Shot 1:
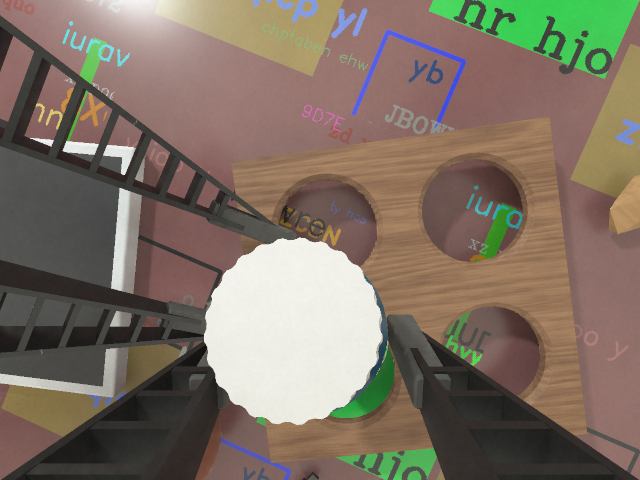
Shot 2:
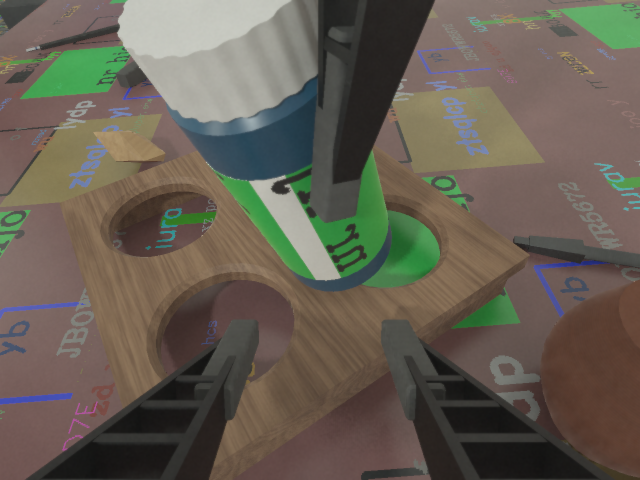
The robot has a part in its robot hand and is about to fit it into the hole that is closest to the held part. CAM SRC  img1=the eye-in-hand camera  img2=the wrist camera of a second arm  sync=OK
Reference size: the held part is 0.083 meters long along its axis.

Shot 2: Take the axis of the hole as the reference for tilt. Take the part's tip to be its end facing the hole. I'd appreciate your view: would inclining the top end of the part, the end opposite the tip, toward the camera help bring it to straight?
No
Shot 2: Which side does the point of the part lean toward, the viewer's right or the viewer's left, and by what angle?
The viewer's right, 11°
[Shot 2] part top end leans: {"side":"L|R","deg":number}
{"side":"L","deg":11}
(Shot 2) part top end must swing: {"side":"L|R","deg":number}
{"side":"R","deg":11}
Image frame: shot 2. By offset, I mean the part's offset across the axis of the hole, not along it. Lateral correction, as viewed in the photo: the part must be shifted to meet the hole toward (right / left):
Right
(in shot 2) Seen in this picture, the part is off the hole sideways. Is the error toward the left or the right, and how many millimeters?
Toward the left, 14 mm
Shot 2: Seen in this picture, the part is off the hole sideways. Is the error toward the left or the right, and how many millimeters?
Toward the left, 14 mm
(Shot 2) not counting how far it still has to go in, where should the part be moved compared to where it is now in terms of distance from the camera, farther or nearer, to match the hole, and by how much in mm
farther, 9 mm
